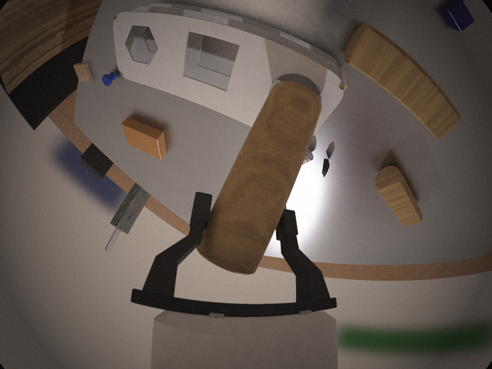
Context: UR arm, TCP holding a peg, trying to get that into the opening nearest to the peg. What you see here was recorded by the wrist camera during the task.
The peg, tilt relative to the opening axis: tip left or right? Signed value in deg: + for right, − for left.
4
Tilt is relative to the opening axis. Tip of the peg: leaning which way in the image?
Right
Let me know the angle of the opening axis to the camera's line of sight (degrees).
29°
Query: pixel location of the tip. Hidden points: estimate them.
(296, 99)
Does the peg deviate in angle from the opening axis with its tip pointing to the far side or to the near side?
Near side
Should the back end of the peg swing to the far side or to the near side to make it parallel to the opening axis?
Near side
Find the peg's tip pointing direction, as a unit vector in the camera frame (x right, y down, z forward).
[0.42, -0.90, 0.14]
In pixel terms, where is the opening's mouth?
(294, 98)
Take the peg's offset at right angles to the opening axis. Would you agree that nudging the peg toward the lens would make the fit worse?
Yes
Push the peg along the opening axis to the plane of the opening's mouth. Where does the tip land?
(297, 96)
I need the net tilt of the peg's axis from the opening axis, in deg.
23°
